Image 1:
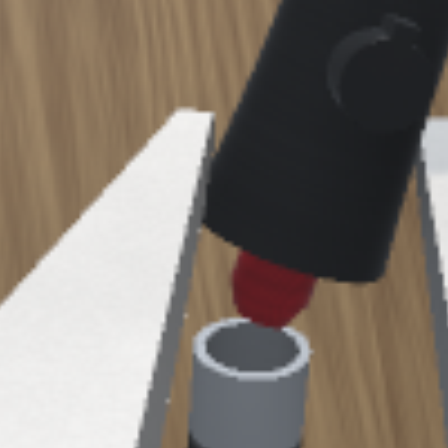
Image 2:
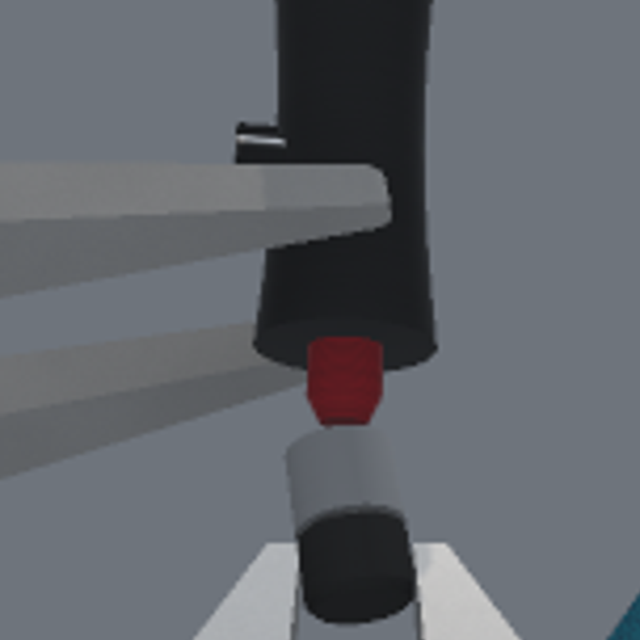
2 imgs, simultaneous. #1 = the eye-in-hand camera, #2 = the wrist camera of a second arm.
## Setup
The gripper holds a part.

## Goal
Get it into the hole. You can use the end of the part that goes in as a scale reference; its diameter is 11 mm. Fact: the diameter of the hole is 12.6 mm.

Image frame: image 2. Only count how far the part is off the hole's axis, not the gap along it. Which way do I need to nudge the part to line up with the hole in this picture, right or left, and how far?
Left, 1.3 mm
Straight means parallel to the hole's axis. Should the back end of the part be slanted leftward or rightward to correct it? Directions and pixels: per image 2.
It should be slanted leftward.
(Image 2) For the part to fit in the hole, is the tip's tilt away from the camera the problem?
Yes
